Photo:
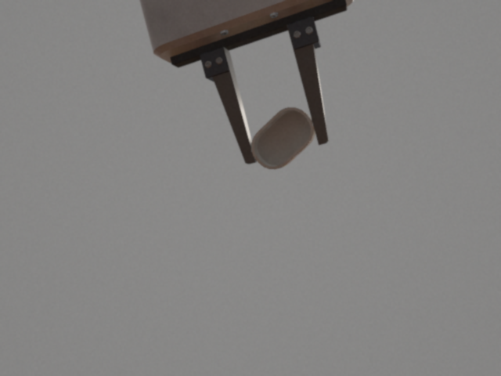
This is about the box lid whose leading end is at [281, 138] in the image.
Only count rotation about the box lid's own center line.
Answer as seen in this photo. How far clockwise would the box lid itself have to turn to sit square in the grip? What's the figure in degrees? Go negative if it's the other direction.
27

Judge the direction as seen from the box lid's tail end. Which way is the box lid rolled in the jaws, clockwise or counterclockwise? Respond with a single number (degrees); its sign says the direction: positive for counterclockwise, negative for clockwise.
-27

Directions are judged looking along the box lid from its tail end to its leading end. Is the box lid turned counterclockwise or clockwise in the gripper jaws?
Clockwise
